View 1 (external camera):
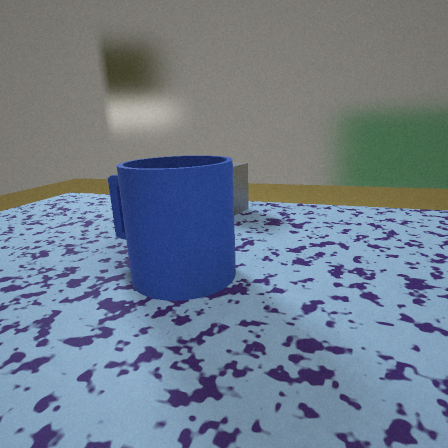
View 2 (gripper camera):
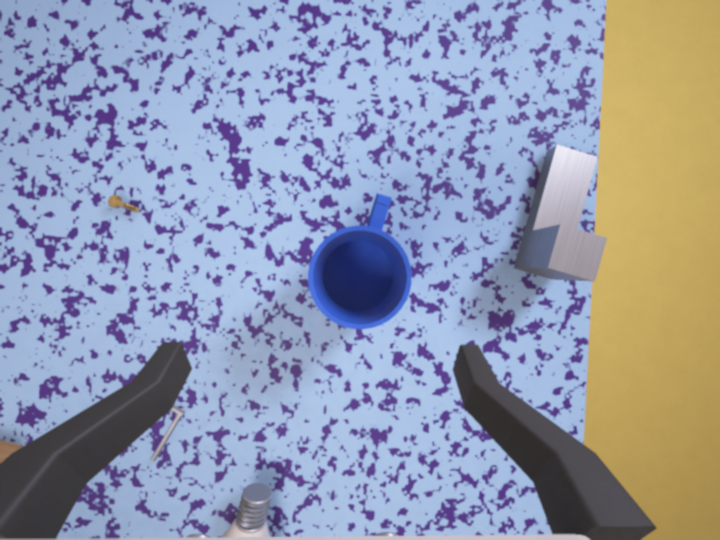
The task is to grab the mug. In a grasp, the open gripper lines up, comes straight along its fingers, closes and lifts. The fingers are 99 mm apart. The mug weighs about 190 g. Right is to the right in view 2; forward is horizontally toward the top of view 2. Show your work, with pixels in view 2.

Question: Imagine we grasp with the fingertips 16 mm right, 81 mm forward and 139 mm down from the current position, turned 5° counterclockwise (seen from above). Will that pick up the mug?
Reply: Open fingertips: (295, 213) and (420, 204)
Their height above the table: 53 mm
Way in: clear.
The fingers overlap it by 39 mm from their tips.
Width at the pads: 38 mm
Once gripped, the pads press on it head-on.
Weight: about 190 g
Center of mass: (360, 269)
The pads can hold that.
Answer: Yes.
